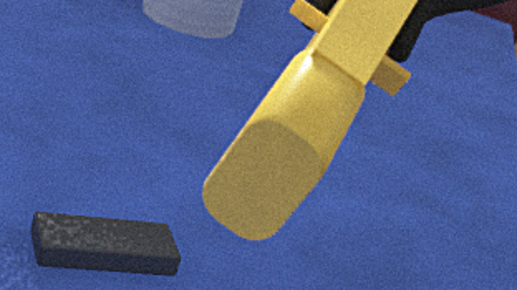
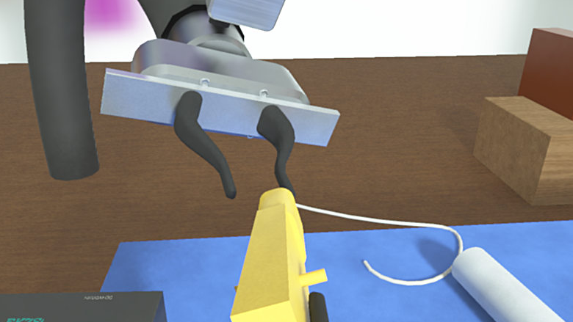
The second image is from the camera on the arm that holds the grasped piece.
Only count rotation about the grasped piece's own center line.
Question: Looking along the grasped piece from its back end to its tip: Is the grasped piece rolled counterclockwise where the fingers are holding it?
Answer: Yes
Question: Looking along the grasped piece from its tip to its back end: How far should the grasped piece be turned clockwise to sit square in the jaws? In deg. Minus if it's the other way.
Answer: -17
